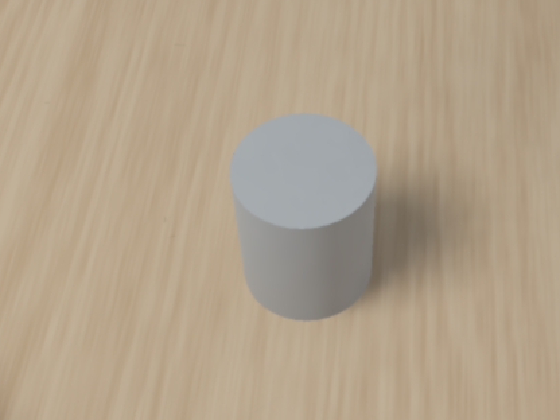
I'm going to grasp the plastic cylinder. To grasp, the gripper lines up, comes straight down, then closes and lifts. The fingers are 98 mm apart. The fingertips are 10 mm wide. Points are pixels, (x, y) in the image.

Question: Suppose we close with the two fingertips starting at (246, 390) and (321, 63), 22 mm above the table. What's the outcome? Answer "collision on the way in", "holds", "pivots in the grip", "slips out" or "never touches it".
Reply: holds
